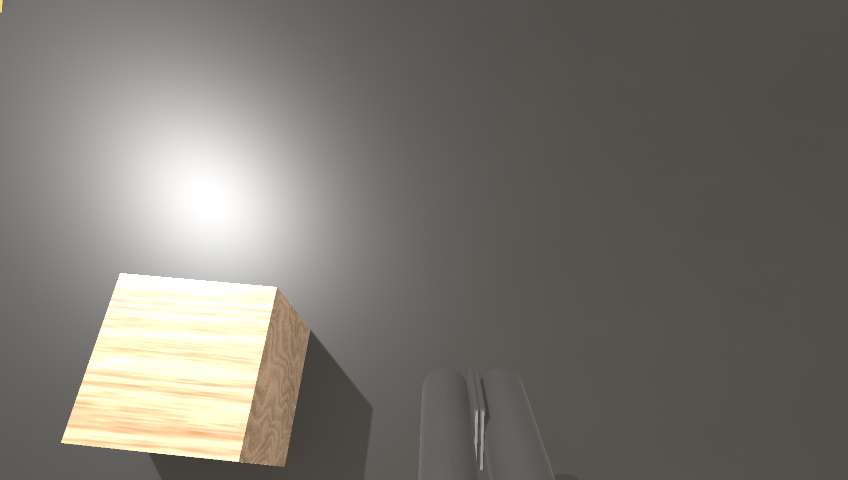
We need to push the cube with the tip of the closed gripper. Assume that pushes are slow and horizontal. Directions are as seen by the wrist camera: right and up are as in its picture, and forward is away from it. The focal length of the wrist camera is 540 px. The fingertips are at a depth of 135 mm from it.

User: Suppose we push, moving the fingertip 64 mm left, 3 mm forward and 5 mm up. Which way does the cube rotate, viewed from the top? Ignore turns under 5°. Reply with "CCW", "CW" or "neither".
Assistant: neither

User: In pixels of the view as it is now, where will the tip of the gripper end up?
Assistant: (223, 372)

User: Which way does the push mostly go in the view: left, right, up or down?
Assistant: left
